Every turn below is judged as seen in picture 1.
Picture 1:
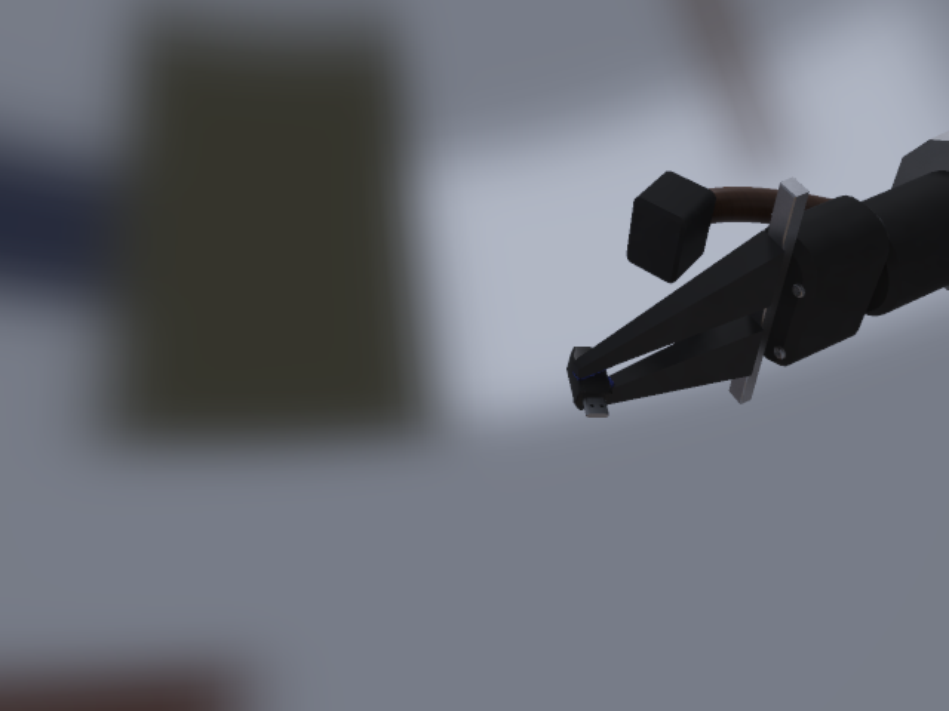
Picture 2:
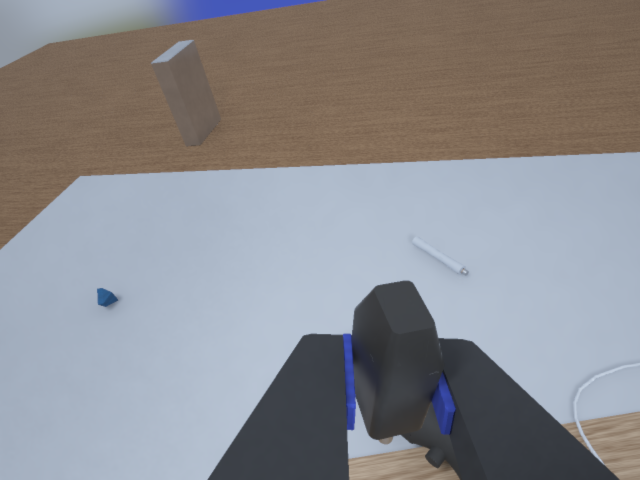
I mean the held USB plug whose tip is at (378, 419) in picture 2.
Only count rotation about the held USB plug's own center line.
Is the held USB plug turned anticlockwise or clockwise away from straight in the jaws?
Clockwise
